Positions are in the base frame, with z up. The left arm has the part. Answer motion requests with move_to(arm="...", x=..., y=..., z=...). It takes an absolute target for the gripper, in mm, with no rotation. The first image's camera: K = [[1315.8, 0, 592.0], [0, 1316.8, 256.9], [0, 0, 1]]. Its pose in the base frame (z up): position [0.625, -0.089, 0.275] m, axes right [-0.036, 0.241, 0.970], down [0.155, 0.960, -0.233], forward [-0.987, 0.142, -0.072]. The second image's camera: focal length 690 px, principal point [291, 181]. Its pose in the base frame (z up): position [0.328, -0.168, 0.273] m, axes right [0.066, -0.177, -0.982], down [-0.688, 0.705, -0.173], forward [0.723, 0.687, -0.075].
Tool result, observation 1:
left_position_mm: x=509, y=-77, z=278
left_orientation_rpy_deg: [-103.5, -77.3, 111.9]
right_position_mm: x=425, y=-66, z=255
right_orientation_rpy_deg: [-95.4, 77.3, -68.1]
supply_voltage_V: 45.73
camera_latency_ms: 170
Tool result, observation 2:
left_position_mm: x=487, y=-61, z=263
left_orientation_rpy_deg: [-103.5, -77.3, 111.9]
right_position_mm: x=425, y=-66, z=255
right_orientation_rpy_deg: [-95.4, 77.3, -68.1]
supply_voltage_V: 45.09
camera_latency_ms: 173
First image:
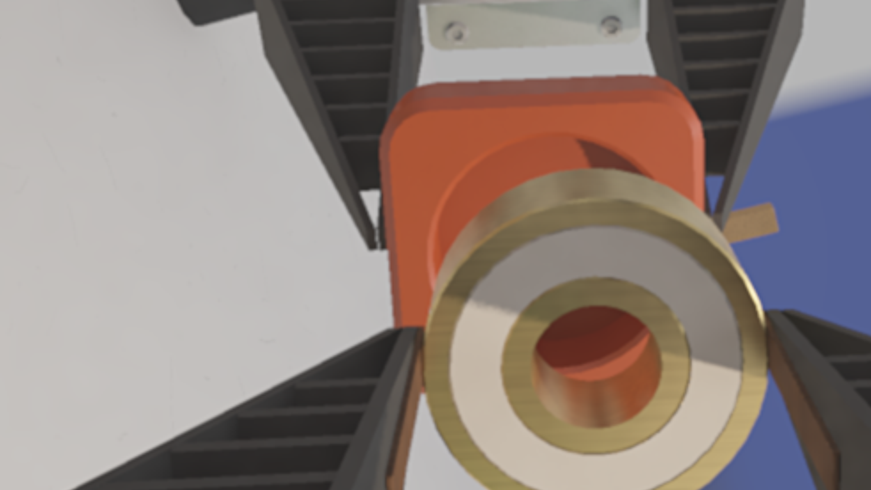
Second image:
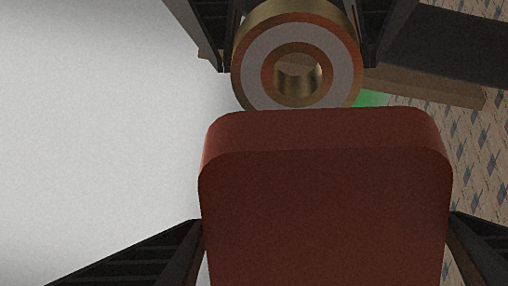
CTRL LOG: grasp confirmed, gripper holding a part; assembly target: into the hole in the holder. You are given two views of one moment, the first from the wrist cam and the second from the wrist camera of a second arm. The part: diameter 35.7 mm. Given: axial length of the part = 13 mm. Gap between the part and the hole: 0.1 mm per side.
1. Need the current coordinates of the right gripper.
x=425, y=-66, z=255
